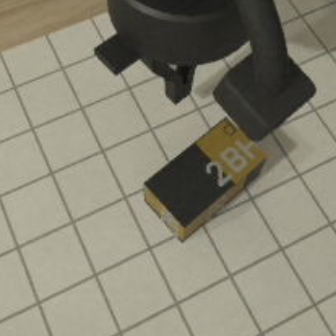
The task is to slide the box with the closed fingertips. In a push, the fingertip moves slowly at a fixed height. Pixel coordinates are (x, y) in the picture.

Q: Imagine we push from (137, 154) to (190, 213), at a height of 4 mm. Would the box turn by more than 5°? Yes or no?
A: Yes
